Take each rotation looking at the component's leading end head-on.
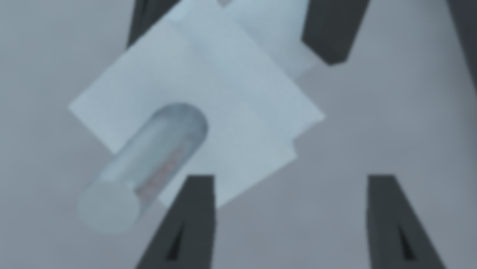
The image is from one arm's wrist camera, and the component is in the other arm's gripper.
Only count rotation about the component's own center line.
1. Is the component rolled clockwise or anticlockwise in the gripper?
Anticlockwise
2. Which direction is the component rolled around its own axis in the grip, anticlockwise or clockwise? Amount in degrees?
Anticlockwise, 18°
